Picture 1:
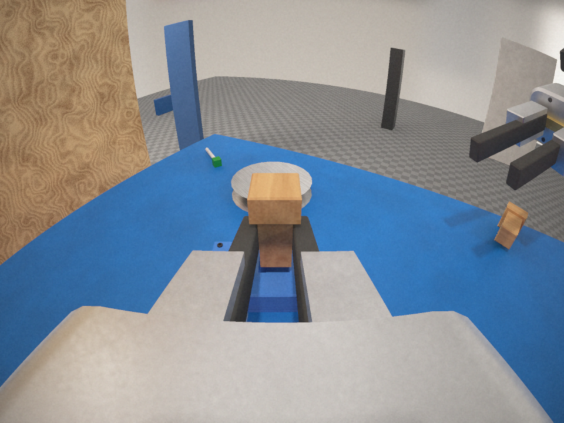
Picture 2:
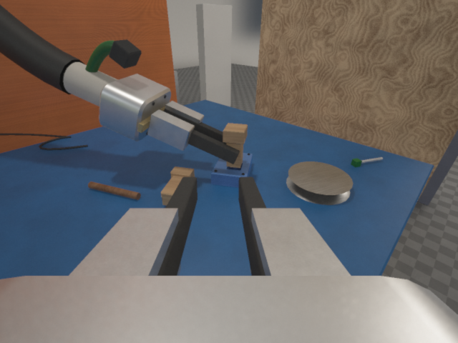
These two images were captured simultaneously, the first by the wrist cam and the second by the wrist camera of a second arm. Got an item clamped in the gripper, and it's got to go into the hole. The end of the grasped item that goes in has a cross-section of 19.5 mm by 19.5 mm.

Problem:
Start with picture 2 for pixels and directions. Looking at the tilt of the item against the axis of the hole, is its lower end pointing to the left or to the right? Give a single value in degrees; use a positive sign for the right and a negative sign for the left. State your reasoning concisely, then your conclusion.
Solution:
Lower end at (234, 164)
50 mm back along its center line: (235, 131)
If it were straight, that would be at (235, 131)
The difference has a component of 0.0 px to the right
At about 0.77 px/mm, that's 0.0 / 0.77 = 0.0 mm
Its rear end leans asin(0.0 / 50) = 0° that way
Final answer: 0

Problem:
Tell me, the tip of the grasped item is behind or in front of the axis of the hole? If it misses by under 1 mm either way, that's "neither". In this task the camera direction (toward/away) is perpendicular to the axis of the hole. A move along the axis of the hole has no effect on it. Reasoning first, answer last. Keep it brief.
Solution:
Picture 2: lower end at (234, 164), hole at (234, 166)
Picture 1: lower end at (276, 257), hole at (273, 261)
Let g be the gap along the axis, d the offset away from picture 2's camera, and s the offset to the right in picture 2
s ≈ -0.3 mm
In picture 2 it looks 2.5 mm out along the axis: 0.86 g + 0.51 d = 2.5
In picture 1 it looks 1.5 mm across the axis (right is positive): -0.99 d - 0.14 s = 1.5
Solving: g = 3.8 mm, d = -1.5 mm
Final answer: In front
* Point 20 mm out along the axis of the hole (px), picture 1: (273, 239)
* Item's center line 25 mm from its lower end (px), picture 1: (275, 228)
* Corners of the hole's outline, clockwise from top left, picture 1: (259, 250), (288, 250), (289, 272), (258, 272)
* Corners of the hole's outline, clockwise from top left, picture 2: (229, 161), (242, 163), (240, 170), (226, 168)
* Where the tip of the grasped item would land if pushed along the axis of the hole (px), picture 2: (234, 166)
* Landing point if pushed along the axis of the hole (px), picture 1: (276, 261)
